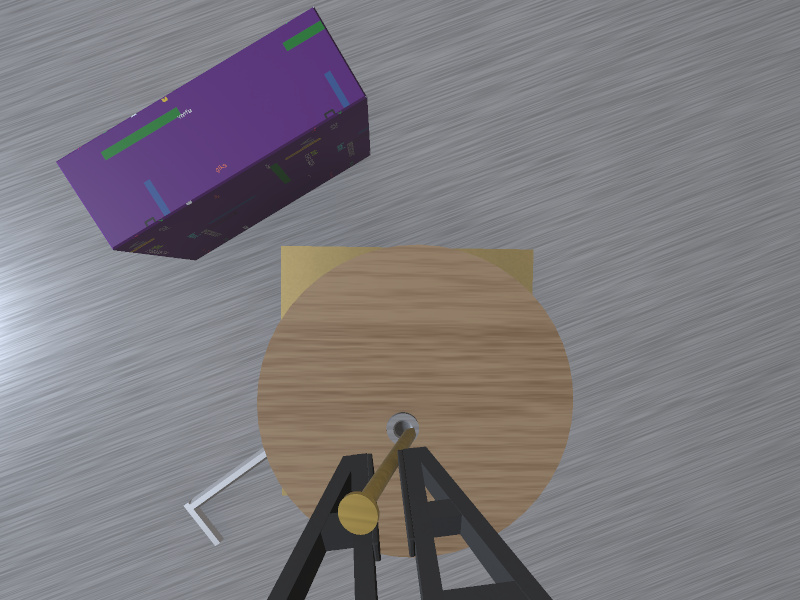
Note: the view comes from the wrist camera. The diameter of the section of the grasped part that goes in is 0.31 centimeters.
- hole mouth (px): (402,429)
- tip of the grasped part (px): (413,428)
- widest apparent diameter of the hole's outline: 16 px
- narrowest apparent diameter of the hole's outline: 15 px
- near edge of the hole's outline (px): (401,421)
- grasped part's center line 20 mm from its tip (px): (394,458)
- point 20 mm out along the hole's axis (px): (407,458)
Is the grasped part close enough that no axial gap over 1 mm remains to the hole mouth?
yes
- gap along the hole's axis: 0.2 mm
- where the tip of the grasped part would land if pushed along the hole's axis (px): (413,428)
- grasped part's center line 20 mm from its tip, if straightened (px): (420,457)
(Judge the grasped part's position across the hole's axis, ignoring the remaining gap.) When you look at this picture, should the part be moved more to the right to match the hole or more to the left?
left
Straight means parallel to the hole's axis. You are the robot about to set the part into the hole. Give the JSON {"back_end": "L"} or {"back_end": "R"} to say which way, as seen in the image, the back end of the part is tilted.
{"back_end": "L"}
